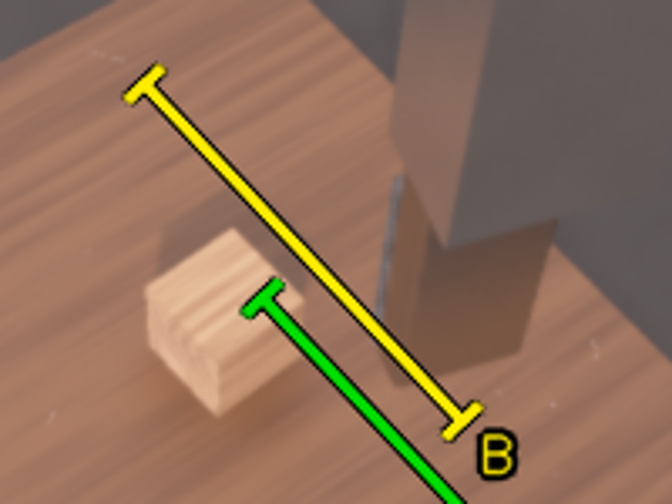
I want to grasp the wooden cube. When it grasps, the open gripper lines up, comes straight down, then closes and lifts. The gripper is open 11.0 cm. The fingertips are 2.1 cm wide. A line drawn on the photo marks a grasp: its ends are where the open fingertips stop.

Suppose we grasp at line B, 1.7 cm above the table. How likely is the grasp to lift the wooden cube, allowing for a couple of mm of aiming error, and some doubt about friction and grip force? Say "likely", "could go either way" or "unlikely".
unlikely
